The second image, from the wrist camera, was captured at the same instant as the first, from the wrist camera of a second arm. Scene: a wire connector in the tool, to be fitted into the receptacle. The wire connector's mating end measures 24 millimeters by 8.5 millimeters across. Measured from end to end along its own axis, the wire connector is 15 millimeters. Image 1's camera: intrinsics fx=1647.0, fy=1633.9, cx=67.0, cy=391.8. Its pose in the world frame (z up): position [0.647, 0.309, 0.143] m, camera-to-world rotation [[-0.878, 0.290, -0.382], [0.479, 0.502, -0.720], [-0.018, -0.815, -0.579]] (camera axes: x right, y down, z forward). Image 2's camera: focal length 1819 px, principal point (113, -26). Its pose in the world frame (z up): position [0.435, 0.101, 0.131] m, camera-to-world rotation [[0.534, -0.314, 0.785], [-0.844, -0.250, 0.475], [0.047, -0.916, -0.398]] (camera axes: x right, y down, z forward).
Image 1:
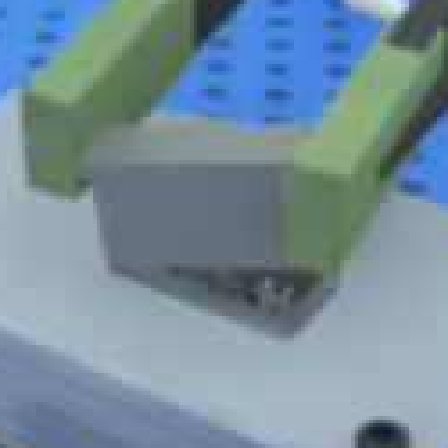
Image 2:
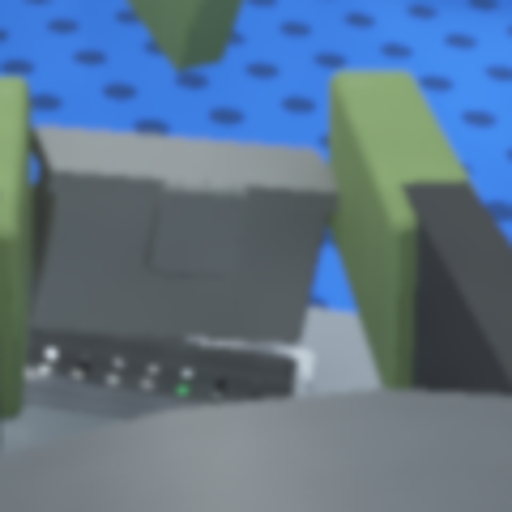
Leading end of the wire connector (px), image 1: (209, 250)
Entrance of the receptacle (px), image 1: (220, 263)
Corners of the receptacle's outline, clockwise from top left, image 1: (117, 251), (161, 214), (326, 275), (283, 316)
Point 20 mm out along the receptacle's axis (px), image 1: (213, 125)
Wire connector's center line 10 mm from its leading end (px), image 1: (197, 179)
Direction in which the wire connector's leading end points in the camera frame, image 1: [0.18, 0.78, 0.59]
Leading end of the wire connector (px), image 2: (157, 314)
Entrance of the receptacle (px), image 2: (151, 360)
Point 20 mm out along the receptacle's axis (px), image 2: (169, 143)
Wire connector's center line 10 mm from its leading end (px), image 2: (179, 210)
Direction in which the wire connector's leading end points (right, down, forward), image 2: [-0.18, 0.94, 0.29]
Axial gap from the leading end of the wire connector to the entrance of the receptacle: 3 mm
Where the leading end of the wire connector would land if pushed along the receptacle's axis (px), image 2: (154, 349)
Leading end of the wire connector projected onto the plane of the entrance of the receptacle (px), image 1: (210, 272)

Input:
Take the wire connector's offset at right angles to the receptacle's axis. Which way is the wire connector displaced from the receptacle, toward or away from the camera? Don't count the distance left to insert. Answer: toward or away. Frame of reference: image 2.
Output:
away

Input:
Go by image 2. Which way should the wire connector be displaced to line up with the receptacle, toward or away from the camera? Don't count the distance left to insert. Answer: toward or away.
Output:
toward

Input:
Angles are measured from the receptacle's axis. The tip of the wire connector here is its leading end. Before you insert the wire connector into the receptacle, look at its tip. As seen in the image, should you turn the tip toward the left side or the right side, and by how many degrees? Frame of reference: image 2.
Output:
The right side, 6 degrees

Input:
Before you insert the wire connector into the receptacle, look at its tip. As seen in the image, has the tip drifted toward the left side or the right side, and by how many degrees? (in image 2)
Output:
The left side, 6 degrees

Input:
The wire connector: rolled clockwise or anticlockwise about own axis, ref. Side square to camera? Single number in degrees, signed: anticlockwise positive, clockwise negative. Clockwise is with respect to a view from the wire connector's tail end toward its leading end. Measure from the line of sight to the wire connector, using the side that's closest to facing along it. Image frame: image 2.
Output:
19

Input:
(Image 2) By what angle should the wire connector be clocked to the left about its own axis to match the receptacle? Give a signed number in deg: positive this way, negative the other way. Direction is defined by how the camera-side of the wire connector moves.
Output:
22

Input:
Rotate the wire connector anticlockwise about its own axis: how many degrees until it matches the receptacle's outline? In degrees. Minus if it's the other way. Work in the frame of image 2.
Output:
-22

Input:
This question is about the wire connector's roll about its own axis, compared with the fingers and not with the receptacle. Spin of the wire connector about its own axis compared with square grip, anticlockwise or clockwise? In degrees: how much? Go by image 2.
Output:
Anticlockwise, 11 degrees
